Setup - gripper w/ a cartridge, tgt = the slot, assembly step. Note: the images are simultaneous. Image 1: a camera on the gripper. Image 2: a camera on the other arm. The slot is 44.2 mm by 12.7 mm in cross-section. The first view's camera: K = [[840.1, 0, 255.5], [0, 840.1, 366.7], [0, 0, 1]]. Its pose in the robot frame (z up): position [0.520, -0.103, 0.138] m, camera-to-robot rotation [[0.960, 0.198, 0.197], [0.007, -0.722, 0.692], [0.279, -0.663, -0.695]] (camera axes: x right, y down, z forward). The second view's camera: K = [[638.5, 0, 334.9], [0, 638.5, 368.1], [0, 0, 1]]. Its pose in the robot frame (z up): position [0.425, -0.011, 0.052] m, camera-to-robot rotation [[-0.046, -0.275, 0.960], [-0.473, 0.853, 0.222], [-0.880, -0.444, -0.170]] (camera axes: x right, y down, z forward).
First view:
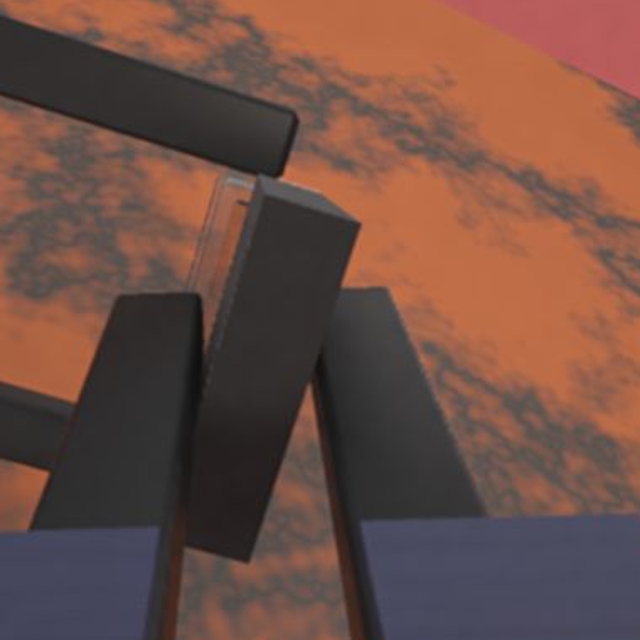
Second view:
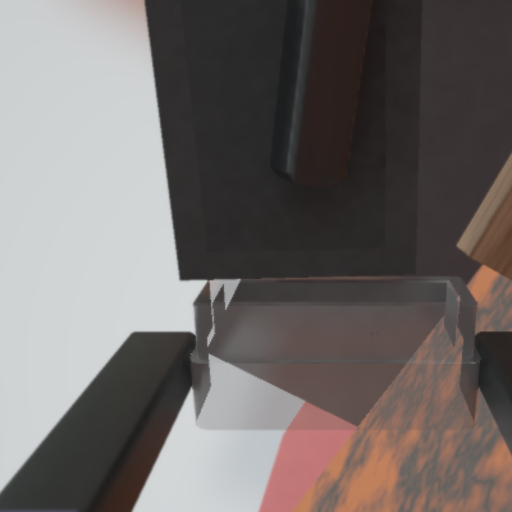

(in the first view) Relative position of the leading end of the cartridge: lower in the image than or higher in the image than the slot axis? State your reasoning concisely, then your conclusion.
Leading end at (252, 306), slot at (234, 335)
Gap along the axis ≈ 3.5 mm
Pushed straight in, it lands at (252, 301)
Its miss has a component of 34.3 px toward the top of the picture
Scale that way ≈ 5.57 px/mm
Offset = 34.3 / 5.57 = 6.2 mm
So: Higher
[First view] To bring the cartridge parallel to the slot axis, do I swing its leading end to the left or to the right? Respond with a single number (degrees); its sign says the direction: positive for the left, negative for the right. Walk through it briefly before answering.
Leading end at (252, 306)
30 mm back along its center line: (254, 349)
If it were straight, that would be at (250, 353)
The difference has a component of 4.2 px to the right
At about 7.37 px/mm, that's 4.2 / 7.37 = 0.6 mm
Its back end leans asin(0.6 / 30) = 1° that way, so its leading end points to the left
So: -1
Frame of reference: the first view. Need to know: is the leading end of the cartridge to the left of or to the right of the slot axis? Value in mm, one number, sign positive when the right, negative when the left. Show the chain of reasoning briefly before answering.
Leading end at (252, 306), slot at (234, 335)
Gap along the axis ≈ 3.5 mm
Pushed straight in, it lands at (252, 301)
Its miss has a component of 17.9 px to the right
Scale that way ≈ 5.71 px/mm
Offset = 17.9 / 5.71 = 3.1 mm
So: 3.1
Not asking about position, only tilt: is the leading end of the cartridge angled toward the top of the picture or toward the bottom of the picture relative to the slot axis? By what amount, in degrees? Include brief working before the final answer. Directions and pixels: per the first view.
Leading end at (252, 306)
30 mm back along its center line: (254, 349)
If it were straight, that would be at (250, 353)
The difference has a component of 4.7 px toward the top of the picture
At about 7.1 px/mm, that's 4.7 / 7.1 = 0.7 mm
Its back end leans asin(0.7 / 30) = 1° that way, so its leading end points toward the bottom of the picture
So: 1 degree down
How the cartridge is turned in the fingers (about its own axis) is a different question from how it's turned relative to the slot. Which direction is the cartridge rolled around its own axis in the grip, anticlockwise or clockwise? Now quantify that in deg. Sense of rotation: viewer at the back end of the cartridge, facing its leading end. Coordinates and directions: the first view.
18 degrees clockwise
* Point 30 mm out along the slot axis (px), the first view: (228, 388)
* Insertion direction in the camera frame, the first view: [0.01, -0.29, 0.96]
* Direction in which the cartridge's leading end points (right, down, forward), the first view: [-0.01, -0.26, 0.96]
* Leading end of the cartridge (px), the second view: (299, 270)
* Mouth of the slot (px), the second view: (335, 290)
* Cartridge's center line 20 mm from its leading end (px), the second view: (293, 158)
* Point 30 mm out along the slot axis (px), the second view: (335, 119)
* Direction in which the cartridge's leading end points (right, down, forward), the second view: [0.03, 0.92, 0.39]
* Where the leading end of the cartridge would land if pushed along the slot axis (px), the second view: (299, 288)
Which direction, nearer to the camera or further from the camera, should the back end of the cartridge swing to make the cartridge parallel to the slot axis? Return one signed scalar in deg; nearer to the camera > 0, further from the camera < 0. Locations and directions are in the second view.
1
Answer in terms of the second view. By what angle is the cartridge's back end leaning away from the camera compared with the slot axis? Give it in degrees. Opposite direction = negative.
1
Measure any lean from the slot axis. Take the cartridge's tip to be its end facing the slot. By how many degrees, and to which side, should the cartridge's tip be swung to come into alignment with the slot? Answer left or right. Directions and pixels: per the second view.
2 degrees, left
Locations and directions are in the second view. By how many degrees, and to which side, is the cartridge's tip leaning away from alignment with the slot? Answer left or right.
2 degrees, right
